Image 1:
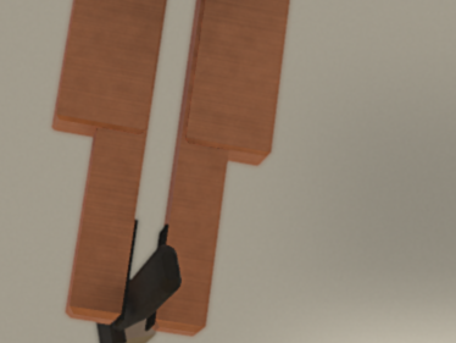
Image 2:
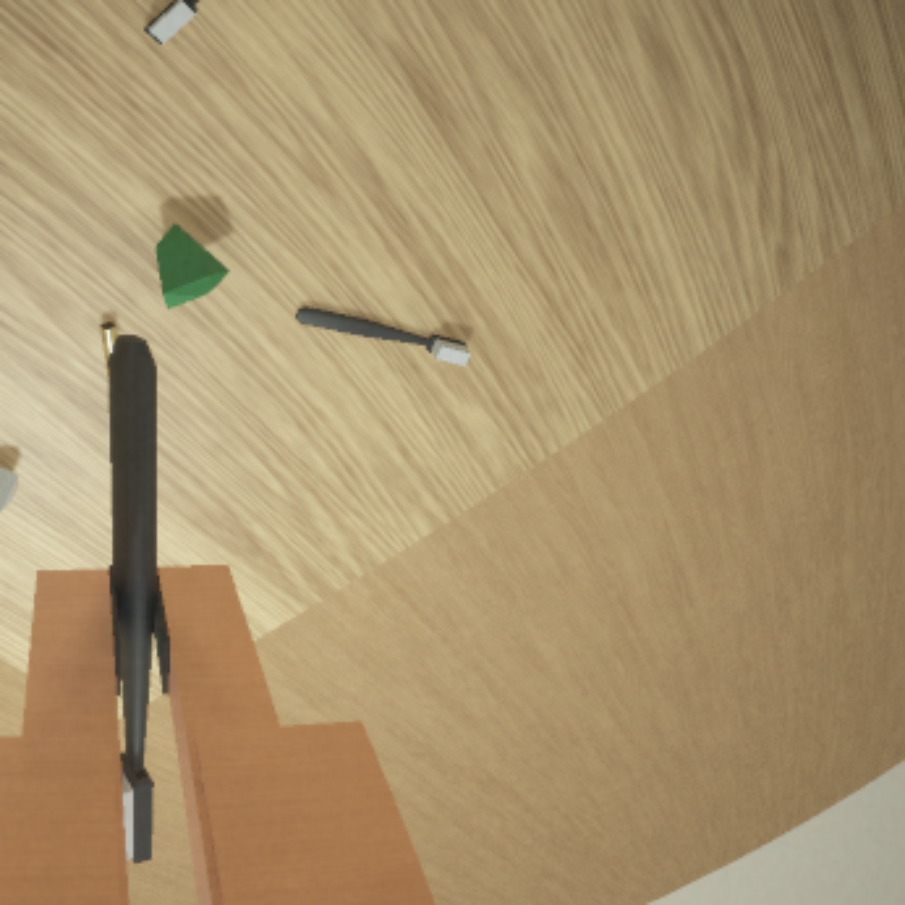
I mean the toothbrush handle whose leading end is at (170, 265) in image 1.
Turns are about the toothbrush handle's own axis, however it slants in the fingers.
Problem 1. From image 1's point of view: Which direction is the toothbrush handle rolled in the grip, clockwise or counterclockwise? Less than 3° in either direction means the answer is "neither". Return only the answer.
Counterclockwise
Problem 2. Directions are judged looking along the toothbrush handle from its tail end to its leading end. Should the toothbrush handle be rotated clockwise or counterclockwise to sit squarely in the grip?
Counterclockwise
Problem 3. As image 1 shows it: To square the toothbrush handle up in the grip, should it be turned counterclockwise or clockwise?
Clockwise
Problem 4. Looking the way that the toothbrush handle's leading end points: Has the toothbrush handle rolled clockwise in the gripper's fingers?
Yes
